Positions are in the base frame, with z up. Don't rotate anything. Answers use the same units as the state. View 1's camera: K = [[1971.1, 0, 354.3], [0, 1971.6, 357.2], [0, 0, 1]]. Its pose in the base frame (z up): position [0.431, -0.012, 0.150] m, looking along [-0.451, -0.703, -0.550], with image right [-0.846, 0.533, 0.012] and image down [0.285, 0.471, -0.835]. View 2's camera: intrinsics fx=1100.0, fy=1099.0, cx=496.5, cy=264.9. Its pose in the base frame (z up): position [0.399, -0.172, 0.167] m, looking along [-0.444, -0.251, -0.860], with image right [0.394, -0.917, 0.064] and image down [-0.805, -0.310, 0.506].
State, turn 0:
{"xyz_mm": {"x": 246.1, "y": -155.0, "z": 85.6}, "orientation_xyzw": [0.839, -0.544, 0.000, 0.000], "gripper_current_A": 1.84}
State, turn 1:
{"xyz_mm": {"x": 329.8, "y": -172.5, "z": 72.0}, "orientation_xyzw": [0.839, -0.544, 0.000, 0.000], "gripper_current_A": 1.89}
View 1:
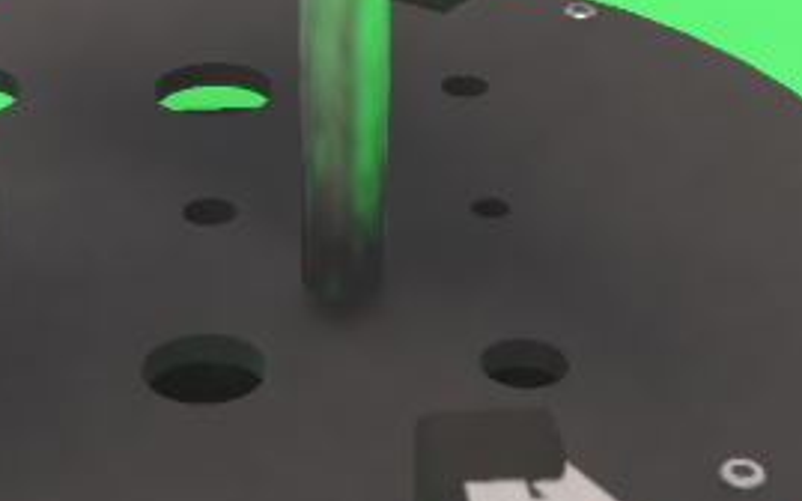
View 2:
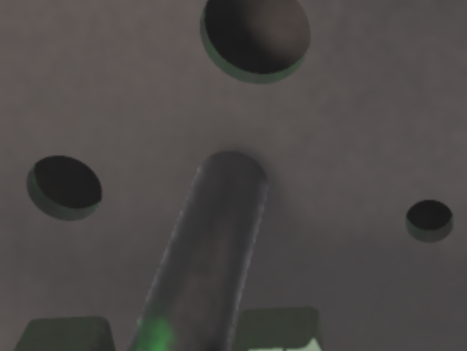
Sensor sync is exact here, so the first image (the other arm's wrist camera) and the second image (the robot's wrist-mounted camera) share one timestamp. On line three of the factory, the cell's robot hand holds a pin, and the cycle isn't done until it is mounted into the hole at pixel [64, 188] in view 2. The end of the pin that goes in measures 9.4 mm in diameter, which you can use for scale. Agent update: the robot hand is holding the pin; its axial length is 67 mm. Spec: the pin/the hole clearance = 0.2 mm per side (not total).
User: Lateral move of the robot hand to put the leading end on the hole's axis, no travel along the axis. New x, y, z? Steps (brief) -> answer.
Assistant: Now at {"x": 329.8, "y": -172.5, "z": 72.0}
Move by {"x": -10.6, "y": 20.3, "z": 0.0}
x: 329.8 - 10.6 = 319.2
y: -172.5 + 20.3 = -152.2
z: 72.0 + 0.0 = 72.0
Final answer: {"x": 319.2, "y": -152.2, "z": 72.0}
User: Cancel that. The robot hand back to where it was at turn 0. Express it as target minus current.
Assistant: {"x": -83.7, "y": 17.5, "z": 13.6}
